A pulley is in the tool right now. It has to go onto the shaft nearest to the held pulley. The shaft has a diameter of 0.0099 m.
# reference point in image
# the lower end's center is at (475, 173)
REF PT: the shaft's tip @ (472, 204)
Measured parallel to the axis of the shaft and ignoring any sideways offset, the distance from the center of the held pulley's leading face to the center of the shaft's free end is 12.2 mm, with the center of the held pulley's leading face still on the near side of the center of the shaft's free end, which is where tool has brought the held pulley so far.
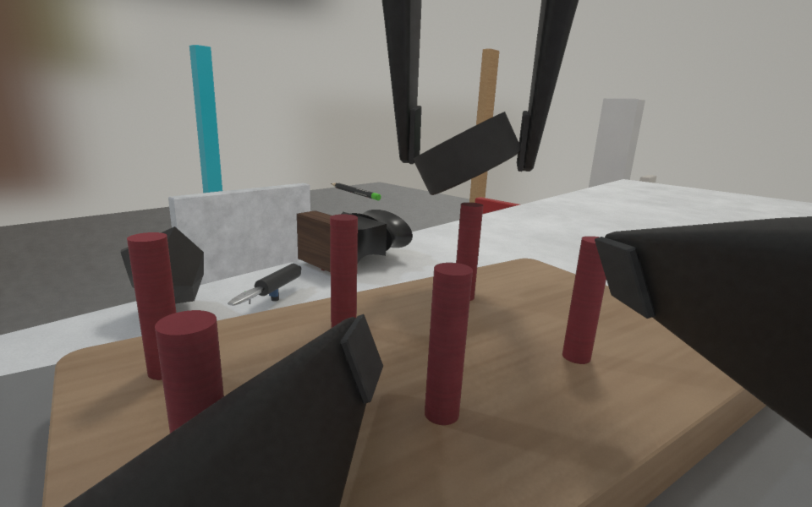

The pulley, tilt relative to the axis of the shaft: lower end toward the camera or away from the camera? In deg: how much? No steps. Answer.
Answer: 3° toward

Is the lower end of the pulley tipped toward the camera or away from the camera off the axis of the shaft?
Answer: toward

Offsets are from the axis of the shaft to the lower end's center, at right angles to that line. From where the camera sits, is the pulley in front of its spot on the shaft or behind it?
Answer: behind

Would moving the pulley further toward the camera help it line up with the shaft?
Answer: Yes

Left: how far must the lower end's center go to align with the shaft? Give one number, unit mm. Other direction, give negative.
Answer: 0

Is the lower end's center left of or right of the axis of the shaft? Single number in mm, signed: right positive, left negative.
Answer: 0

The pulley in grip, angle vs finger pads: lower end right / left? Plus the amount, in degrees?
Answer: 30° right
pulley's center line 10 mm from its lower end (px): (465, 153)
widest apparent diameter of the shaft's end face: 23 px
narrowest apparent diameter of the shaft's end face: 4 px
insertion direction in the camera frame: [-0.05, 0.95, 0.31]
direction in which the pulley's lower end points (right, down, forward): [0.45, 0.88, 0.16]
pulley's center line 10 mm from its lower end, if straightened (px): (477, 150)
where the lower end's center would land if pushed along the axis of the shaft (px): (472, 199)
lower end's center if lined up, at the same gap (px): (474, 176)
